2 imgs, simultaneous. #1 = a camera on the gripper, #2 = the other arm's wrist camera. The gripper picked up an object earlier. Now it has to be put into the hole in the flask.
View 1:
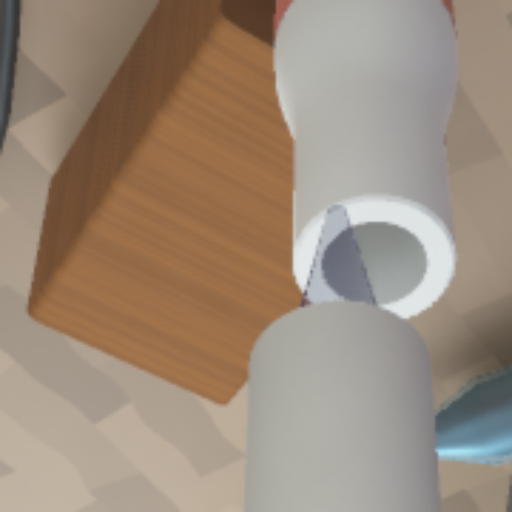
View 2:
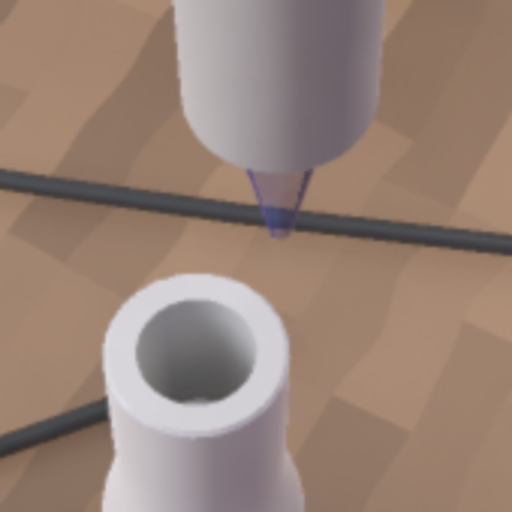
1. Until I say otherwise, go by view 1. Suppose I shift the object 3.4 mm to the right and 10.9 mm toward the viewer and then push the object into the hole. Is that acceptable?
No. That move goes the wrong way. Shift the object 3.4 mm to the right and 10.9 mm away from the viewer. Then push it straight in.
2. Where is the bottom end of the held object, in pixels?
[337, 212]
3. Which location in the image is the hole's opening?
[374, 264]
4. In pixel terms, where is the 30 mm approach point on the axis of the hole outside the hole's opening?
[383, 486]
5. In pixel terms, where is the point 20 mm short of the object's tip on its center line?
[339, 366]
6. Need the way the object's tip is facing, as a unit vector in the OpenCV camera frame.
[0.00, -0.80, 0.61]
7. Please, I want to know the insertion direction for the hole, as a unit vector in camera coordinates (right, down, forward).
[0.00, -0.78, 0.62]
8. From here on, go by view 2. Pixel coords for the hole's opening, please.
[196, 351]
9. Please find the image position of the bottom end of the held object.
[280, 230]
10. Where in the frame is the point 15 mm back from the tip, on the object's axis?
[280, 131]
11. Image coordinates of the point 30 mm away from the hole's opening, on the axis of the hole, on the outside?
[187, 153]
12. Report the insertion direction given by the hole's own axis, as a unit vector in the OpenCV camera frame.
[0.02, 0.45, 0.89]
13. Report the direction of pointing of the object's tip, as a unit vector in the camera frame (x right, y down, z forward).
[0.04, 0.44, 0.90]
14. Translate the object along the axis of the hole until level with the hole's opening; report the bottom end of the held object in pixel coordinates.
[279, 265]
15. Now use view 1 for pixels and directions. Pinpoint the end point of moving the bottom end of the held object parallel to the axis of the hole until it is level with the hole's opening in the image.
[336, 174]
